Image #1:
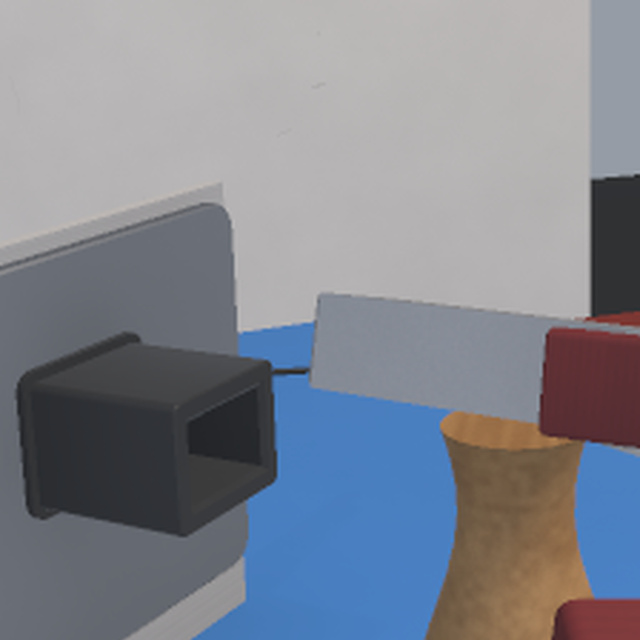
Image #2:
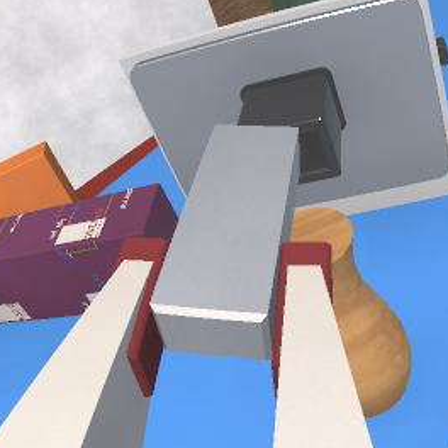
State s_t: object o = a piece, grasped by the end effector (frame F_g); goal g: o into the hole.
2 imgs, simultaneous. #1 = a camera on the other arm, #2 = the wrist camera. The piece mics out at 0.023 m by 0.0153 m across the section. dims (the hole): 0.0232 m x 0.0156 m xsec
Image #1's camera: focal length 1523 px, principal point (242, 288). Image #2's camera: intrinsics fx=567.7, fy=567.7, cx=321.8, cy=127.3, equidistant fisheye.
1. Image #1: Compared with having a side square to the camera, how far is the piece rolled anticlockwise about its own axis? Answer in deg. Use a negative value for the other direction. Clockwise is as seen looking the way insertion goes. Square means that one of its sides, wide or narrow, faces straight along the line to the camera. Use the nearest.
3
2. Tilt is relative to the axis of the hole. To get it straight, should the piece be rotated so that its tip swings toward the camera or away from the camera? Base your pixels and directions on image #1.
Toward the camera
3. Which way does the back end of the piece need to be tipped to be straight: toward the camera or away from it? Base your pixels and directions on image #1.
The back end needs to be tipped away from the camera.
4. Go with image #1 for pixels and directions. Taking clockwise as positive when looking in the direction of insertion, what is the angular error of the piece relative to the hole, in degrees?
15°
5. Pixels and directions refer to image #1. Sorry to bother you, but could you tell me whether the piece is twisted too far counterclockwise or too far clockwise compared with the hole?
Clockwise
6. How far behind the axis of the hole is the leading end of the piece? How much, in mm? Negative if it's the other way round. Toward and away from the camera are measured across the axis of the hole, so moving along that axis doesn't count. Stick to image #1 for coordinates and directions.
-7
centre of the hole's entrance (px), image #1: (229, 446)
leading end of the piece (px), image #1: (345, 340)
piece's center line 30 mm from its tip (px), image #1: (510, 362)
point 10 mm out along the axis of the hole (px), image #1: (277, 453)
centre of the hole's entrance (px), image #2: (287, 158)
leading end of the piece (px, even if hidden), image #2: (258, 146)
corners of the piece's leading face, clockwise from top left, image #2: (220, 125), (294, 128), (296, 166), (225, 163)
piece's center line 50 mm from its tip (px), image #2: (224, 281)
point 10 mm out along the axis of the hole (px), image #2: (285, 176)
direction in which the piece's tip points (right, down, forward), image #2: [0.06, -0.55, 0.83]
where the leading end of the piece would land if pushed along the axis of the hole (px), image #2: (267, 102)
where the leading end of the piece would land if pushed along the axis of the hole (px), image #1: (223, 326)
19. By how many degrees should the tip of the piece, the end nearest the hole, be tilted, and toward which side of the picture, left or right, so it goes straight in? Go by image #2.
2° to the left
